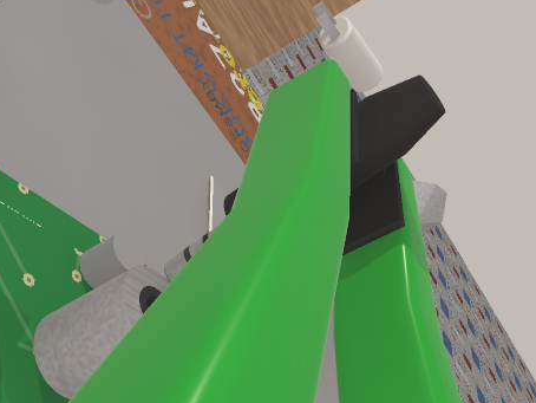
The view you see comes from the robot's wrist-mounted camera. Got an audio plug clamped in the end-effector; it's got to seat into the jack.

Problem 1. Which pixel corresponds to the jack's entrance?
[156, 308]

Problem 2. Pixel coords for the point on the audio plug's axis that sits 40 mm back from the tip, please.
[402, 114]

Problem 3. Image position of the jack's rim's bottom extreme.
[162, 321]

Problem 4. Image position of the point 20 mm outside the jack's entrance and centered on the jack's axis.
[280, 241]

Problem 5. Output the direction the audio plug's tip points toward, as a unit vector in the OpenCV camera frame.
[-0.79, 0.55, 0.26]

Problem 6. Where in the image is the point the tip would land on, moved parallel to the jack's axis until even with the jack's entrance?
[161, 278]

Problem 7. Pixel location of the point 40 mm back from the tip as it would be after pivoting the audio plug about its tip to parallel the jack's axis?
[419, 137]

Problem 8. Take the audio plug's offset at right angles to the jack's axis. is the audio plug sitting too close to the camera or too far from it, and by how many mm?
too far from the camera, 5 mm

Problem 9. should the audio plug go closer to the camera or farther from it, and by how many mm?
closer to the camera, 5 mm

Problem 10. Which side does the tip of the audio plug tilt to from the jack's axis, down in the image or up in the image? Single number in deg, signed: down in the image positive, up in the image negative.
5

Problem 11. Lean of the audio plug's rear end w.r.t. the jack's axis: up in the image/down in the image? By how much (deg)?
Up, 5 deg

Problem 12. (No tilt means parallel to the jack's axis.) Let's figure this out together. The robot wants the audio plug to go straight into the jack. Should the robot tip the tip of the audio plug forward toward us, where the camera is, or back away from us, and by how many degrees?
Forward toward us, 3 degrees.

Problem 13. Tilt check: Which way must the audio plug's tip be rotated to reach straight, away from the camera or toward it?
The tip must be rotated 3° toward the camera.
